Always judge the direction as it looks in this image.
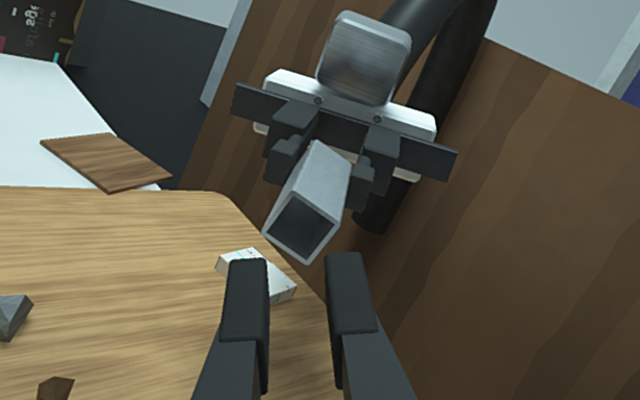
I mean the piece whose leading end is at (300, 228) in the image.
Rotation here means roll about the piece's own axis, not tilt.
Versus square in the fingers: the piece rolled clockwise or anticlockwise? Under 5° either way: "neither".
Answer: clockwise
